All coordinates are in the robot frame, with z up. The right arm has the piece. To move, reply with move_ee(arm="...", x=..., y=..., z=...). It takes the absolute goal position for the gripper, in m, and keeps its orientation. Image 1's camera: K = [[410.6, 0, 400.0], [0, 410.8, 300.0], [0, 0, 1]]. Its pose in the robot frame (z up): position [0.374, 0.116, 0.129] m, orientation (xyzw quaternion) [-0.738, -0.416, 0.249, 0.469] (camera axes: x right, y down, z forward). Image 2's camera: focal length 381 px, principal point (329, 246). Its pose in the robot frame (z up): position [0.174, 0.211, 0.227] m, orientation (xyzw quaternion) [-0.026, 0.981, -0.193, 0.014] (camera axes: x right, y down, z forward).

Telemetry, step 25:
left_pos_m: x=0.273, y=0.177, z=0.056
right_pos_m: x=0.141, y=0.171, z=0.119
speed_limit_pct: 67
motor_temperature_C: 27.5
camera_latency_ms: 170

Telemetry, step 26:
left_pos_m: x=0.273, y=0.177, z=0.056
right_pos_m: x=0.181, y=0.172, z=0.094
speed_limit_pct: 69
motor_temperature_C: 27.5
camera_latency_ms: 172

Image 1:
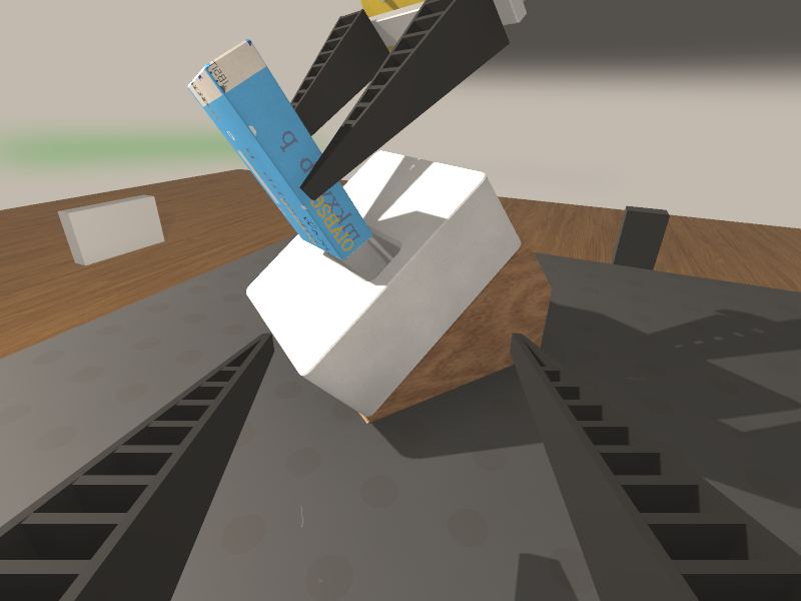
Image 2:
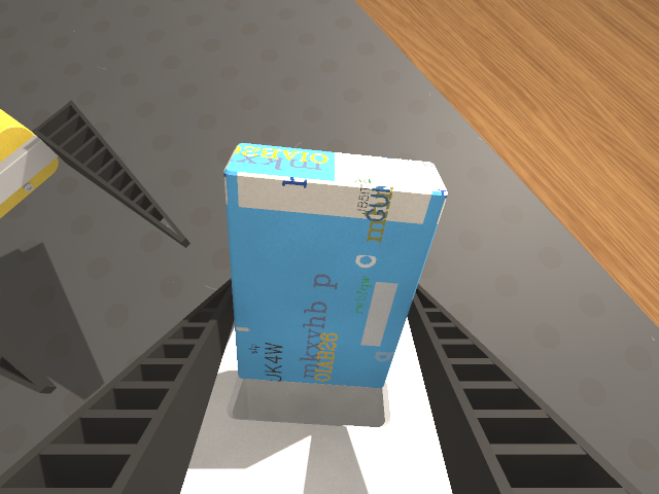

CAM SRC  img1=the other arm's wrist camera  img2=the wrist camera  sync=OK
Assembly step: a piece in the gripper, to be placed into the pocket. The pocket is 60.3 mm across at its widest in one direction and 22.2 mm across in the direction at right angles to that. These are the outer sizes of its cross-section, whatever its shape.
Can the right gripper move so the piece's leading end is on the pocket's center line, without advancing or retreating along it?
move_ee(arm="right", x=0.181, y=0.176, z=0.098)

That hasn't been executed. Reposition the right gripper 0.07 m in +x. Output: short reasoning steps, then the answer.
Now at x=0.181, y=0.172, z=0.094
Move by x=0.070, y=0.000, z=0.000
x: 0.181 + 0.070 = 0.251
y: 0.172 + 0.000 = 0.172
z: 0.094 + 0.000 = 0.094
Final answer: move_ee(arm="right", x=0.251, y=0.172, z=0.094)
